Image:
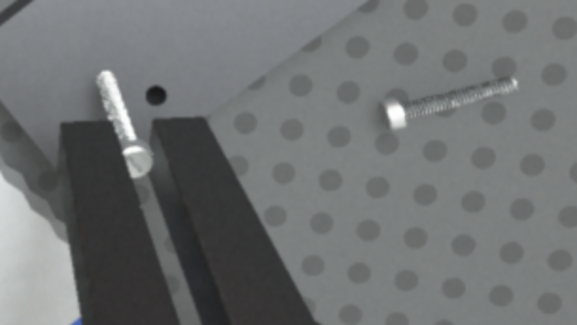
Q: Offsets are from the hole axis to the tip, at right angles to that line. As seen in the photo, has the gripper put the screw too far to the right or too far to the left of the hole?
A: It has put it too far to the left.
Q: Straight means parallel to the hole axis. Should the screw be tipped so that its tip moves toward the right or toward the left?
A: Its tip should move toward the right.
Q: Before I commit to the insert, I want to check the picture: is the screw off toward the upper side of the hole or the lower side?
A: It's off toward the upper side in the picture.
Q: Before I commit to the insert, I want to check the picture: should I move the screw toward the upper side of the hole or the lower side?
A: Move it toward the lower side in the picture.
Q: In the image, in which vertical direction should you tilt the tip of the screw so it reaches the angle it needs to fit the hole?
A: Down
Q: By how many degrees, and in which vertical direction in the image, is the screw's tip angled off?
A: 22° up
